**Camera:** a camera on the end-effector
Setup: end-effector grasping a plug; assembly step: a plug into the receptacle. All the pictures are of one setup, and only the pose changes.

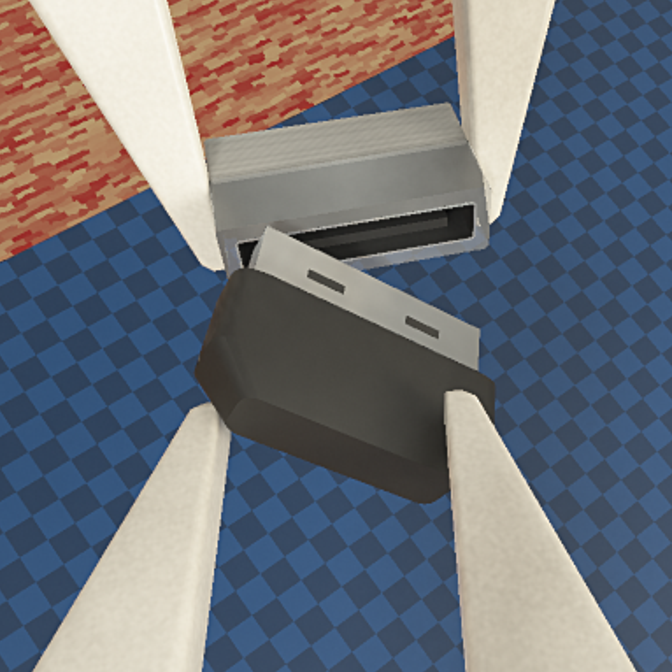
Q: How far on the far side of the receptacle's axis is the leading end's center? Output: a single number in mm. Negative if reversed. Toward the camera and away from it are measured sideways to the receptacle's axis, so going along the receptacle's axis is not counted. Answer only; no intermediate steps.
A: +2.5
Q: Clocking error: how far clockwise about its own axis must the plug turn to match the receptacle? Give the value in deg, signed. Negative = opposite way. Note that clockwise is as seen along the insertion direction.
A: -32
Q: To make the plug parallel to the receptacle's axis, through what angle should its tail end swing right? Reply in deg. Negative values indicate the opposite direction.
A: +18
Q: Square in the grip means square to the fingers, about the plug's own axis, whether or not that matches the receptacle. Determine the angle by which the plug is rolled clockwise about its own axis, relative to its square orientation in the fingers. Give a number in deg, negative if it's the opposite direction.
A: +32
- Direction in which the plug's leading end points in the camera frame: [0.08, -0.80, 0.59]

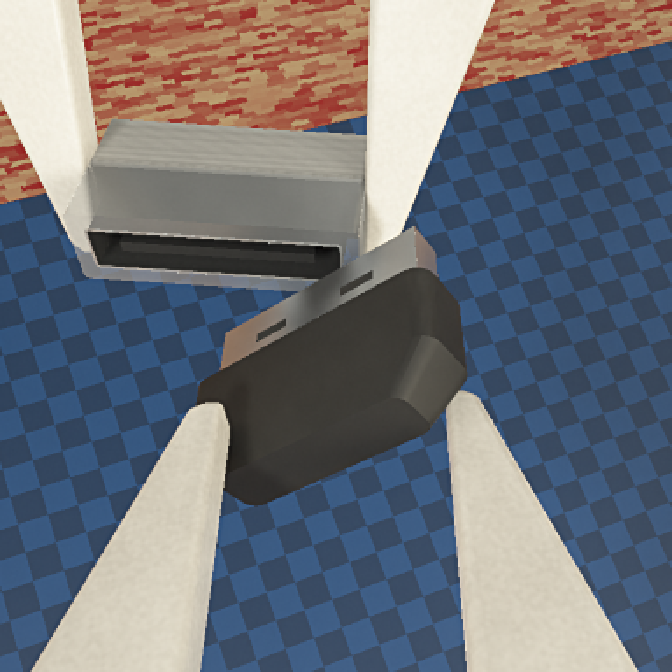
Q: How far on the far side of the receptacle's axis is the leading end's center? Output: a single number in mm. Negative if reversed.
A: +0.1
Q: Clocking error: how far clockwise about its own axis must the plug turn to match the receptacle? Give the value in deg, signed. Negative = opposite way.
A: +36
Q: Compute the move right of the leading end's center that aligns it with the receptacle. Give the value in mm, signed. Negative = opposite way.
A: -16.0
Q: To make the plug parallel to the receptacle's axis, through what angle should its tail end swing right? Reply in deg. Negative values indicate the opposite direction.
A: -5
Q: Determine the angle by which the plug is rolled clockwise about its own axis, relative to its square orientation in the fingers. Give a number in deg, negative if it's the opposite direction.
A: -32
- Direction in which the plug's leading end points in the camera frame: [-0.04, -0.80, 0.60]

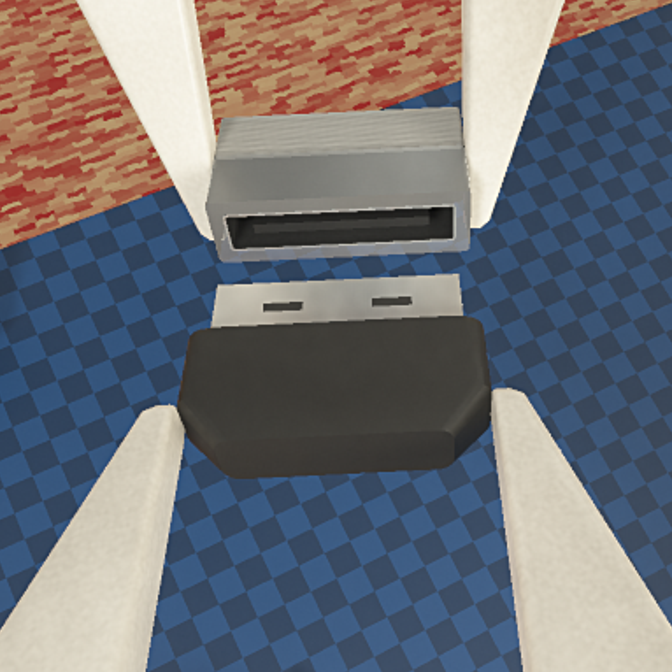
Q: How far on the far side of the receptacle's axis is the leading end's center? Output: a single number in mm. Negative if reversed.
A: 0.0
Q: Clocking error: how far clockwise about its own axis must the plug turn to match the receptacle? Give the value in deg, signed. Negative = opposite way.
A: 0
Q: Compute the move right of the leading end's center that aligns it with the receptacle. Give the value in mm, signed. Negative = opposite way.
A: 0.0
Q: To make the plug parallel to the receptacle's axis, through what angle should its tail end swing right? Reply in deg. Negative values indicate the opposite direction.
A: 0
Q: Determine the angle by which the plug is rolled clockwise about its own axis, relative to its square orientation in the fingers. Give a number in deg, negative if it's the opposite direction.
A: 0
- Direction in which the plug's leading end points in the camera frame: [-0.04, -0.80, 0.60]

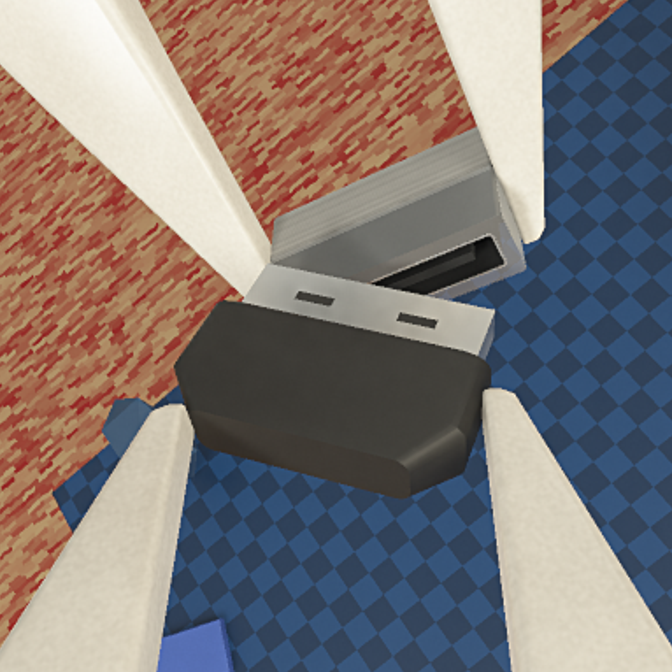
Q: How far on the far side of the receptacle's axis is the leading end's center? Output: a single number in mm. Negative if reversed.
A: -5.3
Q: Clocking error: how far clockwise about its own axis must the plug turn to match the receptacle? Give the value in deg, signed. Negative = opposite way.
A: -24
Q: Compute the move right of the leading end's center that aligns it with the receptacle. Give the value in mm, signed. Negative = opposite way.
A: +2.0
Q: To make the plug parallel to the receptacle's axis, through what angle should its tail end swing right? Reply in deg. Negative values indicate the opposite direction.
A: +21
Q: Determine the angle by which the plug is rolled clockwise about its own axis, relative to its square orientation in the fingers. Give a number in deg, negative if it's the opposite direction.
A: 0
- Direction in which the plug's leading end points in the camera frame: [0.31, -0.76, 0.57]

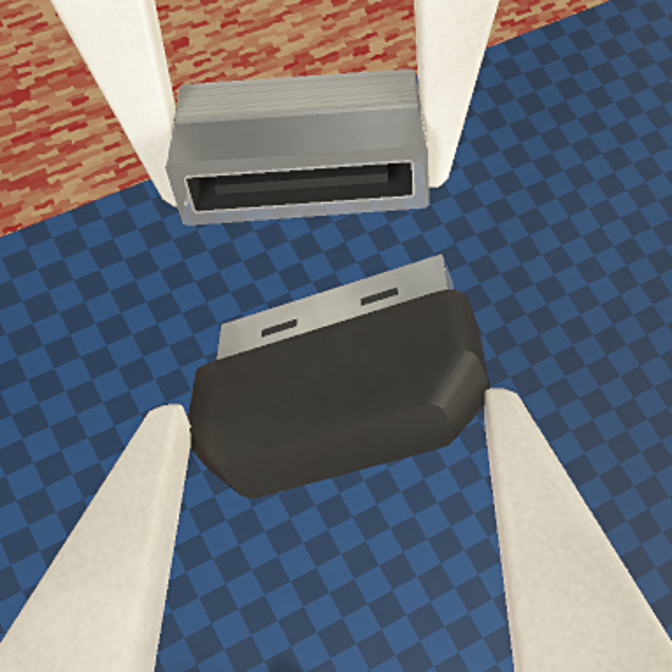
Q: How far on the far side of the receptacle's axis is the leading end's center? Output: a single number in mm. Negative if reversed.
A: +4.3
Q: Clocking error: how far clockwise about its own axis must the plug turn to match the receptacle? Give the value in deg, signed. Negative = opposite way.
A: +17
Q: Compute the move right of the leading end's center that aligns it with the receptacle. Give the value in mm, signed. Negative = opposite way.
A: -4.8
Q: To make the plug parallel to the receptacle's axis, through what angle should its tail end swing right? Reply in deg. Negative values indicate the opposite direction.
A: +1
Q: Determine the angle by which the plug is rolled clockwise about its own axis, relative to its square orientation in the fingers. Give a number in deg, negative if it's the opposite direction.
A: -17
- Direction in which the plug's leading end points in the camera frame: [-0.07, -0.75, 0.66]

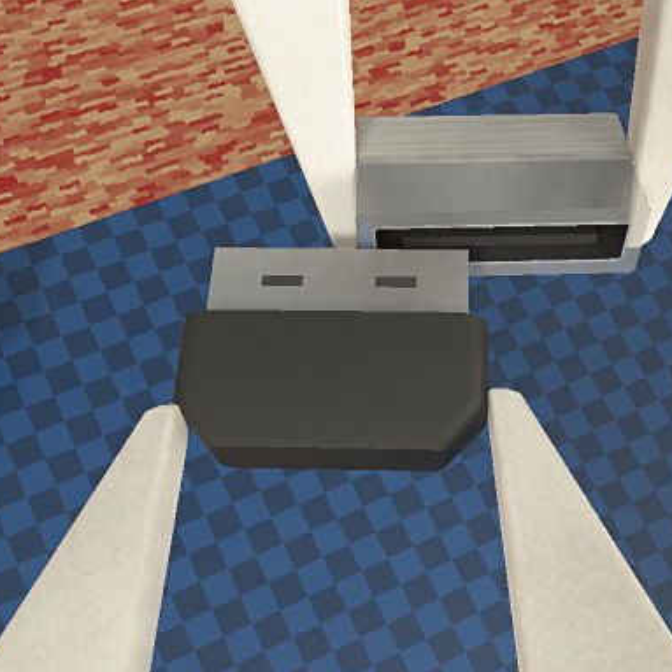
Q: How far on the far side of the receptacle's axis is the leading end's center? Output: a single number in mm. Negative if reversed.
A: -1.5
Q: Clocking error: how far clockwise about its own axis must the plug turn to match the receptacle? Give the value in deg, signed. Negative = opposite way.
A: +2
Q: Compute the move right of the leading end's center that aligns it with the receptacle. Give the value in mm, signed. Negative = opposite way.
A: +22.0
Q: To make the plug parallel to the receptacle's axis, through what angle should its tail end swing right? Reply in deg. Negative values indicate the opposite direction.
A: +5
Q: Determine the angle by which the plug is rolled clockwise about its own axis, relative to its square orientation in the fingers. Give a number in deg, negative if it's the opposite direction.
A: -1
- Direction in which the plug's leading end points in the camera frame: [0.02, -0.93, 0.35]

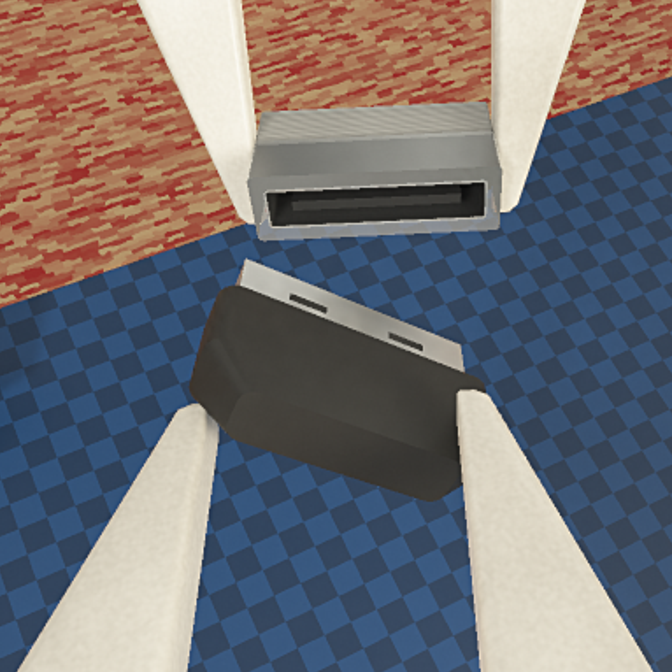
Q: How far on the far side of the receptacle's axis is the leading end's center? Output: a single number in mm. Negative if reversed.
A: +6.1
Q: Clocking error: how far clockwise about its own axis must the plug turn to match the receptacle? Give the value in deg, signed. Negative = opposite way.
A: -29
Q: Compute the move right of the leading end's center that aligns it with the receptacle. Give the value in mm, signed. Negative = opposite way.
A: +3.8
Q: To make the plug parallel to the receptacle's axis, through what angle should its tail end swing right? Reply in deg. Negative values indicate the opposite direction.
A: 0
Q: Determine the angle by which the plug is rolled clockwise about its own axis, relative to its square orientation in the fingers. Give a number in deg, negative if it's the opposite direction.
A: +29
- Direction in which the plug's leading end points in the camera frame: [-0.05, -0.67, 0.74]

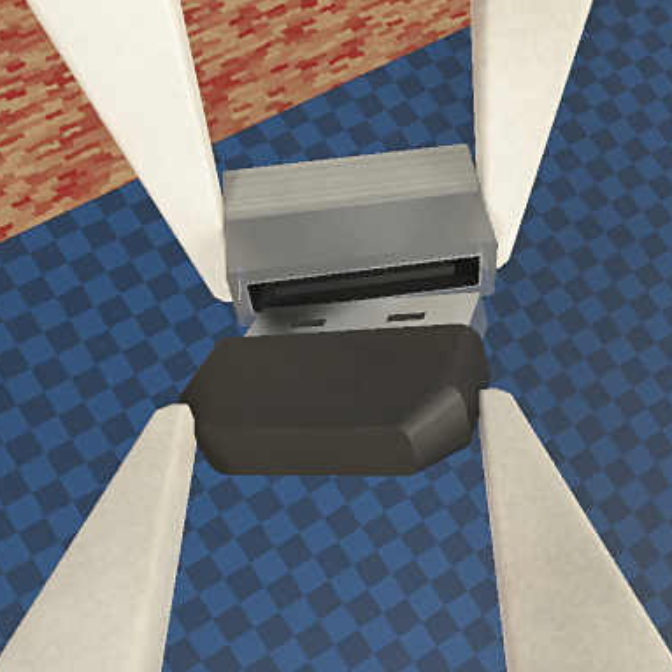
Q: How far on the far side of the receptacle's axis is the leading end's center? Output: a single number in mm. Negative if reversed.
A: -0.2
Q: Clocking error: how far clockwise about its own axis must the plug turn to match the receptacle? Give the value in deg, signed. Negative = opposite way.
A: +14
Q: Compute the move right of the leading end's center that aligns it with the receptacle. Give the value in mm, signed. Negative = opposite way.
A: -0.1
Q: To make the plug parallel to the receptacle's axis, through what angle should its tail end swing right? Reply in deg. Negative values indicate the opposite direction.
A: +22
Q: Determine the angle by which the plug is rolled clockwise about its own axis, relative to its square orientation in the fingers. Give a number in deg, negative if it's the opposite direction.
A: -13
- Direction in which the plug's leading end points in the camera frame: [0.25, -0.68, 0.69]
